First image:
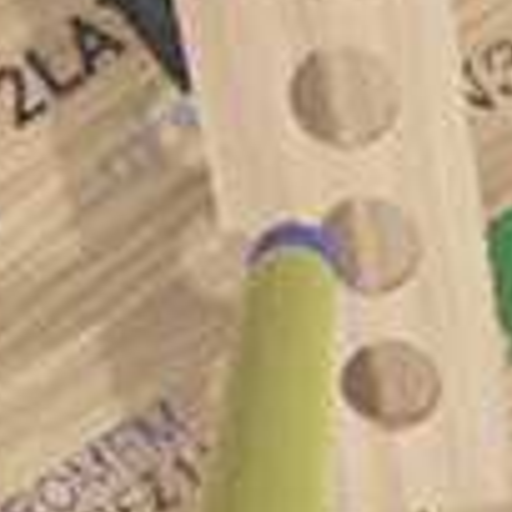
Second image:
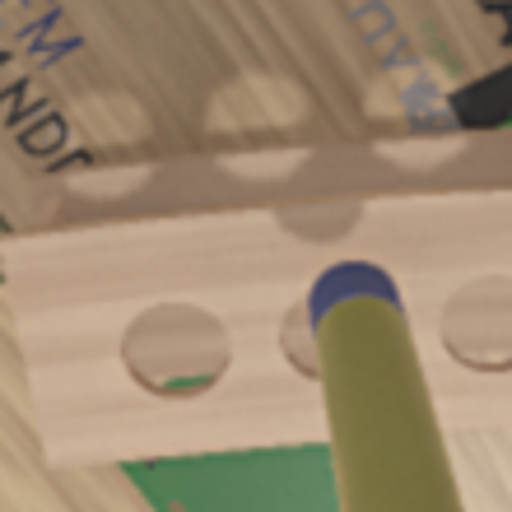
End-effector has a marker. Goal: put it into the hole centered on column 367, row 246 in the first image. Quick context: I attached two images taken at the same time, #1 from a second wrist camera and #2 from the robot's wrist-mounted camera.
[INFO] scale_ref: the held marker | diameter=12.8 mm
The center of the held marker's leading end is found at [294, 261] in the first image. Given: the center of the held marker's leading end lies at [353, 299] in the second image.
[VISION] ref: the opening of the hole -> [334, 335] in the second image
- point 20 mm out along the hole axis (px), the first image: [368, 292]
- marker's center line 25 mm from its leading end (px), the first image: [287, 316]
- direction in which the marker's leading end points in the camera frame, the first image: [0.07, -0.49, 0.87]
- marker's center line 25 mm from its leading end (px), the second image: [371, 376]
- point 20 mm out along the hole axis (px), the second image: [339, 395]
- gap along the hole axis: 10.9 mm
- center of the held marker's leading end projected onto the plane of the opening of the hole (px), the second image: [349, 270]
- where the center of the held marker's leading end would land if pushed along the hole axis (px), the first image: [296, 237]
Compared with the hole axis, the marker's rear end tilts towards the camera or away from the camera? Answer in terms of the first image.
towards
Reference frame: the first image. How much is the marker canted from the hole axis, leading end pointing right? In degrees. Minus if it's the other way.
0
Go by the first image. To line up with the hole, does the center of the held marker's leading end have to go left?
no
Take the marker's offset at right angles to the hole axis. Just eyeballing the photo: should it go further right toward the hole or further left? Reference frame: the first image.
It should go further right.
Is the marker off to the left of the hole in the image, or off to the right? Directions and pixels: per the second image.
It's off to the right.
